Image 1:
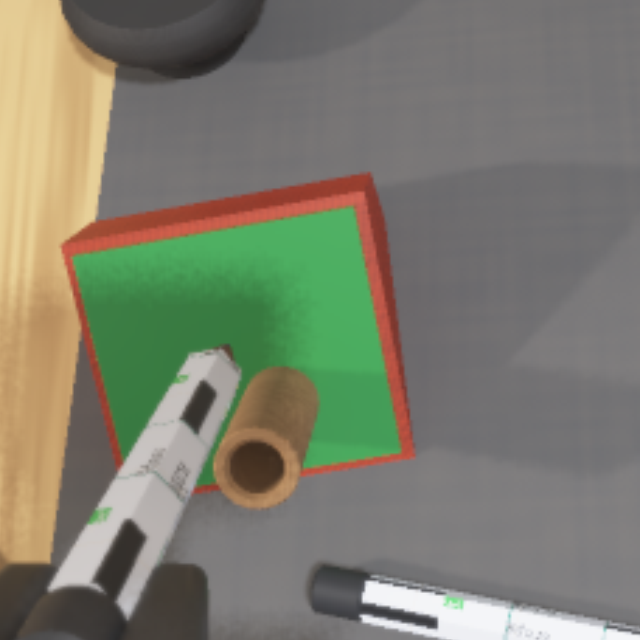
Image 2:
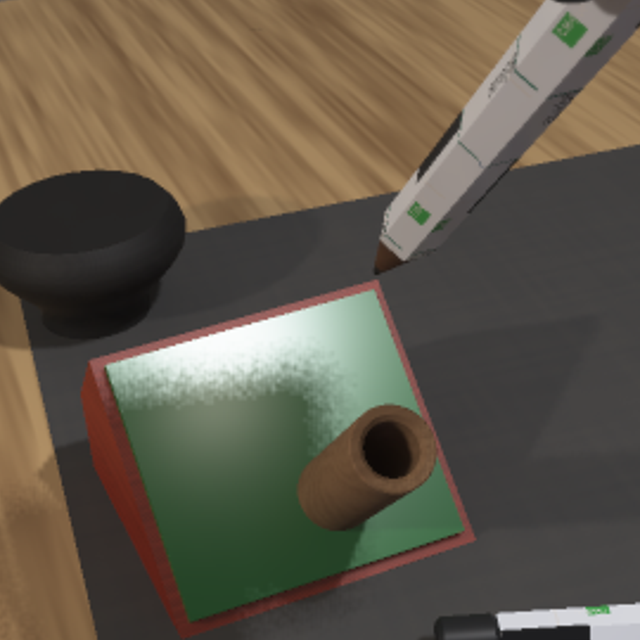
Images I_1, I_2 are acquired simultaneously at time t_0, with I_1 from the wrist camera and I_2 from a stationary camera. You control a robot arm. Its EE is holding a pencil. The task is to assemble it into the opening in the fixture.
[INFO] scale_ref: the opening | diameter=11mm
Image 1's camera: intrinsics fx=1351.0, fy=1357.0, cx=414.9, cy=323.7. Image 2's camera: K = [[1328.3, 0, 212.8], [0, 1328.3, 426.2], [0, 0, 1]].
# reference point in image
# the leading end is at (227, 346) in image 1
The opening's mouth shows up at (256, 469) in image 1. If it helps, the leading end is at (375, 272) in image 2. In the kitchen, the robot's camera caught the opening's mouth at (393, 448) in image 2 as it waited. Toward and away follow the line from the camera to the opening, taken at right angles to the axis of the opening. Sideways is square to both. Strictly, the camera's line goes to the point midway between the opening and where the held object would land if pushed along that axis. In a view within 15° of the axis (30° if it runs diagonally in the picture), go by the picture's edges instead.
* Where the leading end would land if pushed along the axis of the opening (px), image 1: (239, 324)
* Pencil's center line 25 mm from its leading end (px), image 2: (421, 217)
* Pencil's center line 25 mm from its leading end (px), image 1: (205, 388)
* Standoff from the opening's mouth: 14.8 mm
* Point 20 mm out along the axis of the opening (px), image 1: (241, 509)
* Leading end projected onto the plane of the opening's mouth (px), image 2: (353, 299)

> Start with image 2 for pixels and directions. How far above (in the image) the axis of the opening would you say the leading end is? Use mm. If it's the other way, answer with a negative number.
28.6
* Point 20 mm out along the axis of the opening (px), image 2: (427, 422)
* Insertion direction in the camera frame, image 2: [-0.16, 0.24, 0.96]

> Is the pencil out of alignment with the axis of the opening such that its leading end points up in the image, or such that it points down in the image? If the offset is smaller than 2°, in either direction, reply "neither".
neither

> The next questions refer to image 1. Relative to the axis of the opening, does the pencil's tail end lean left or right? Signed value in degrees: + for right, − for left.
1
